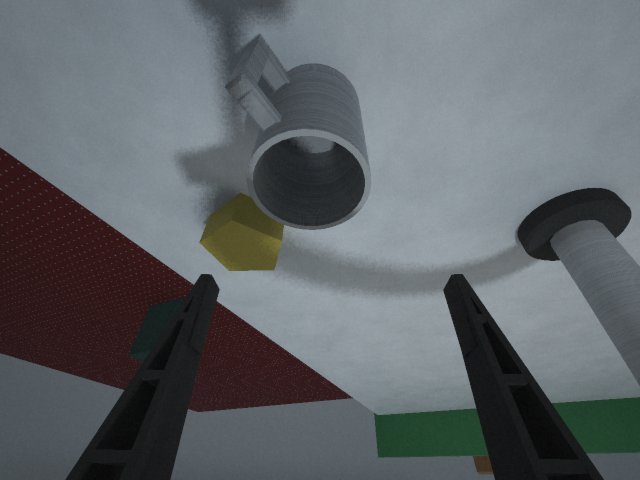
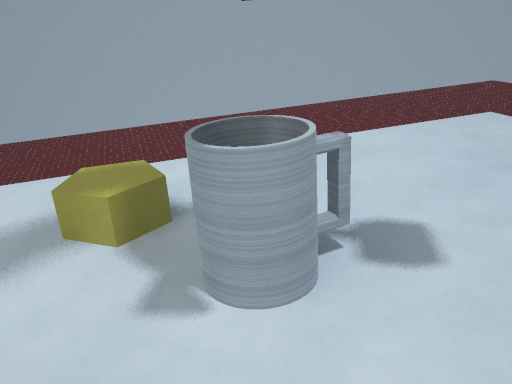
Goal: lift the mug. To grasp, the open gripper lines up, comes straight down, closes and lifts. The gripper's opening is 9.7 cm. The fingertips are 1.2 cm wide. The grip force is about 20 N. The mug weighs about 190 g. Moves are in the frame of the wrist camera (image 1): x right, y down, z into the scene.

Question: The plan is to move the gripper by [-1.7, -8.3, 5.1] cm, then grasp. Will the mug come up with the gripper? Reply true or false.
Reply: true
